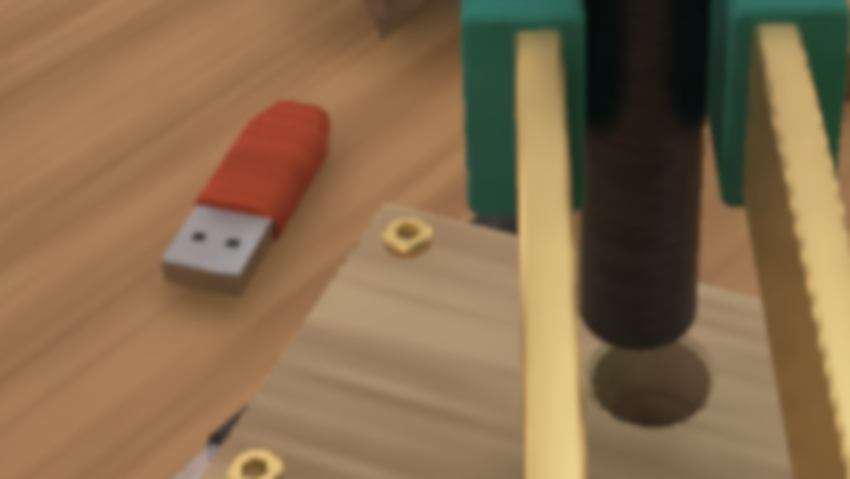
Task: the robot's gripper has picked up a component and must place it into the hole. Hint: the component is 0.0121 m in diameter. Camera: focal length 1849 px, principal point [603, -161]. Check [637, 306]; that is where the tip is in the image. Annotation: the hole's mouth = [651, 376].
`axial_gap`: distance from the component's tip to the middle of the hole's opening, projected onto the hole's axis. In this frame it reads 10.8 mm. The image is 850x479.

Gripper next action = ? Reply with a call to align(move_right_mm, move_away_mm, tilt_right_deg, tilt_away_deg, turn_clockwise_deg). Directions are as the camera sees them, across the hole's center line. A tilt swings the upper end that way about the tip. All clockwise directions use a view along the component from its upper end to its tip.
align(1.6, 0.8, 0, 0, 0)

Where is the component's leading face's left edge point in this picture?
[578, 304]

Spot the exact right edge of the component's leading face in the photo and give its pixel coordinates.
[697, 308]

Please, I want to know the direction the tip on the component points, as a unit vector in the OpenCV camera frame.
[-0.01, 0.86, 0.51]

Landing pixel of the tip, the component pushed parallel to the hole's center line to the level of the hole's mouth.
[636, 381]
